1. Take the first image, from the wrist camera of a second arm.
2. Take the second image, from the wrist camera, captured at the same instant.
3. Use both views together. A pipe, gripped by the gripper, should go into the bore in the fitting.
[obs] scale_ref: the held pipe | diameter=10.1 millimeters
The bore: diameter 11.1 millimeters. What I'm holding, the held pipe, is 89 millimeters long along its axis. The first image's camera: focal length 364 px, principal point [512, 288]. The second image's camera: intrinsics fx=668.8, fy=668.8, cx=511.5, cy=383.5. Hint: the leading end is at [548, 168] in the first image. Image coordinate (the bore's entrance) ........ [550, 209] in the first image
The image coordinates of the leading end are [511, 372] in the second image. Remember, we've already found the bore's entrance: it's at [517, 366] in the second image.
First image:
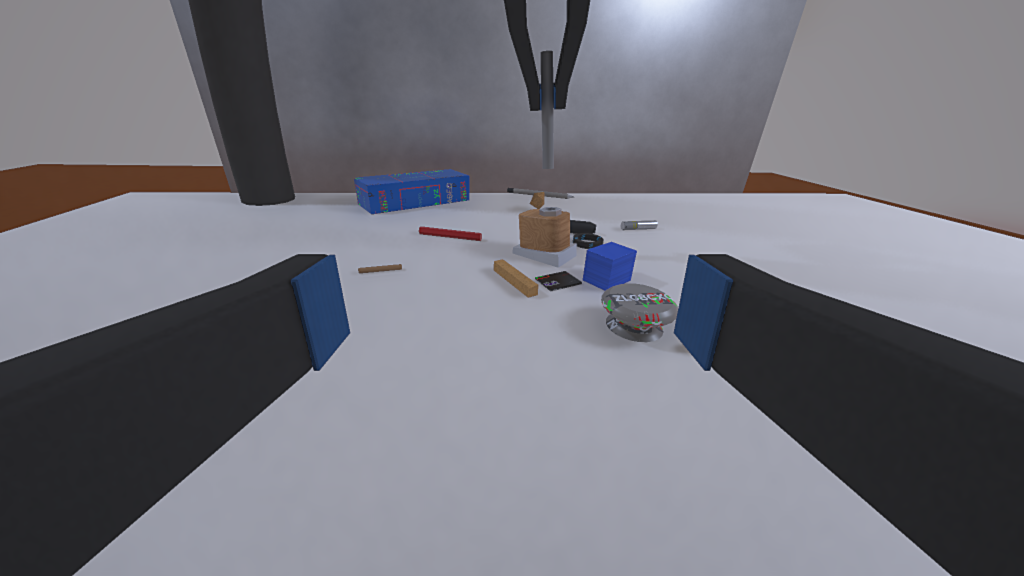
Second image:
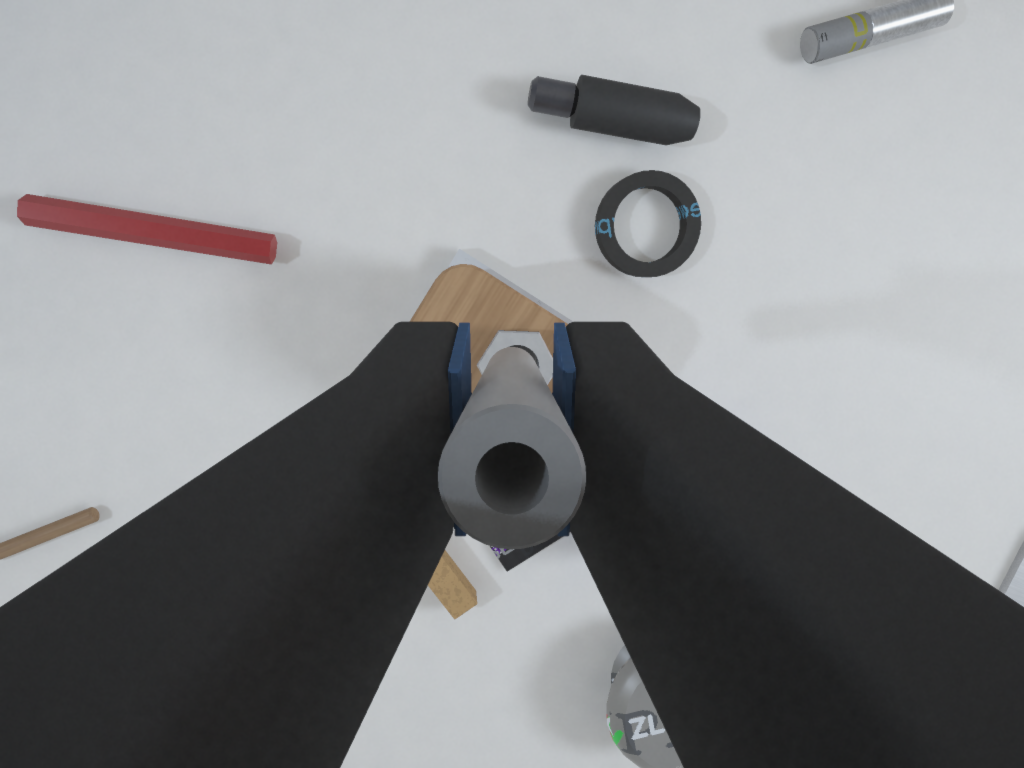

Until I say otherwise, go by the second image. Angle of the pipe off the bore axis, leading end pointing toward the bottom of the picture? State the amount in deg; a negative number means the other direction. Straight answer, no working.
0

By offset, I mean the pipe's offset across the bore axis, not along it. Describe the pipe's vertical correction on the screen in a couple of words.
Move it down

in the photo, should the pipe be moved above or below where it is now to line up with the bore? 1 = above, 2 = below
2

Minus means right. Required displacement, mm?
-1 mm

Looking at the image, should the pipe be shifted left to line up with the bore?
No
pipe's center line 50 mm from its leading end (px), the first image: [547, 105]
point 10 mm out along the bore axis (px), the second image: [517, 369]
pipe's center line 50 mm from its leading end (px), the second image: [511, 404]
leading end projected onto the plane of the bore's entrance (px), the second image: [511, 360]
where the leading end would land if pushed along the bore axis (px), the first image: [548, 208]
